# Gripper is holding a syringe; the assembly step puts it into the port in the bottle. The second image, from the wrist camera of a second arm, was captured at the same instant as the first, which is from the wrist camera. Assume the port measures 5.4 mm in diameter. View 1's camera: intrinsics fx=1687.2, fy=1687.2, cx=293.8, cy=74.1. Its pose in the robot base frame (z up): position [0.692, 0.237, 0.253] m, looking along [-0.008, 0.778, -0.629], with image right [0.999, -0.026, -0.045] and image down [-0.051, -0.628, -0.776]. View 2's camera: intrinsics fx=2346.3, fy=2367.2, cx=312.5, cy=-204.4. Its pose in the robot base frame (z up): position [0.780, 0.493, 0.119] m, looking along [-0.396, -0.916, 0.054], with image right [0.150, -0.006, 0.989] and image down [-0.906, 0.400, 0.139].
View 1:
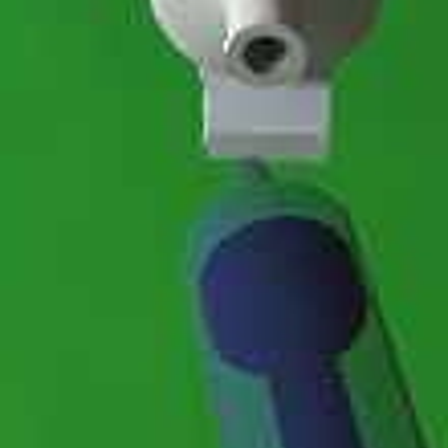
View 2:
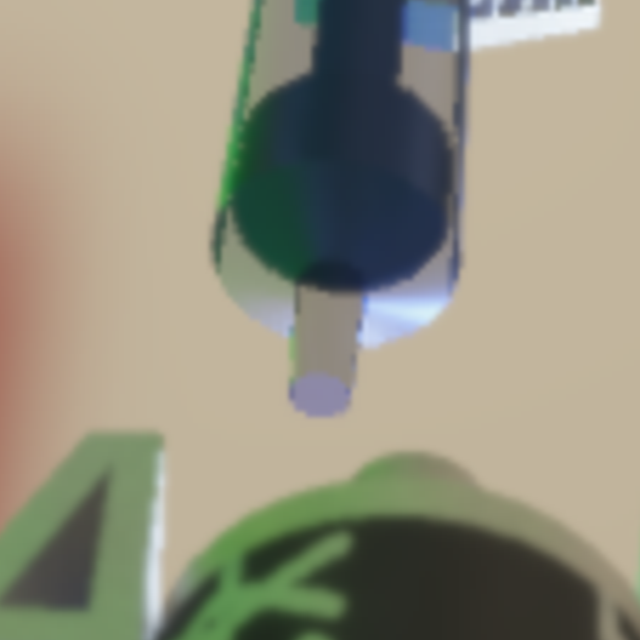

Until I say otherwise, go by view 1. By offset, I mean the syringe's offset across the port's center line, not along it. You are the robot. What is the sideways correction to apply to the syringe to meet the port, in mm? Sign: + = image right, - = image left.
+1.6 mm

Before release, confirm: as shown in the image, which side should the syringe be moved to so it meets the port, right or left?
Right

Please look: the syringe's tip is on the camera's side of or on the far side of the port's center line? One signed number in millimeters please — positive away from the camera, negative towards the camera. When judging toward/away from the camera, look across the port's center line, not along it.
+6.3

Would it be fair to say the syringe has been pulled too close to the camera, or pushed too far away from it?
pushed

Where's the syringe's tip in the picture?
x=249, y=169

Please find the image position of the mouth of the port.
x=266, y=55

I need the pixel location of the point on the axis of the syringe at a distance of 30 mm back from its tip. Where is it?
x=302, y=369

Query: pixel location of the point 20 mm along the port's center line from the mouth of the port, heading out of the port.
x=265, y=168

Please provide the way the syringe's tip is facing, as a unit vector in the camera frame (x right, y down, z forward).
[-0.19, -0.57, 0.80]

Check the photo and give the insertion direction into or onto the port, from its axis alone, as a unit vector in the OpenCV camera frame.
[-0.01, -0.58, 0.82]

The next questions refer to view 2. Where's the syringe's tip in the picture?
x=320, y=395

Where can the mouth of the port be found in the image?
x=414, y=512

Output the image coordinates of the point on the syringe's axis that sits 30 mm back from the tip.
x=352, y=94

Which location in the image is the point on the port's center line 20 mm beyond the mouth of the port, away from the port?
x=423, y=315

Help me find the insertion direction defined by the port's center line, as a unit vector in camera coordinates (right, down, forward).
[-0.07, 0.38, -0.92]

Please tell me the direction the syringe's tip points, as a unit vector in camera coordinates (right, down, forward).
[-0.08, 0.53, -0.84]

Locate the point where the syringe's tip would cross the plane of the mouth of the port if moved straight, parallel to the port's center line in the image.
x=306, y=523

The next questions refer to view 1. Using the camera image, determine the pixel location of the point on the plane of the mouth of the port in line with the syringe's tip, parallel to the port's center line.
x=250, y=101
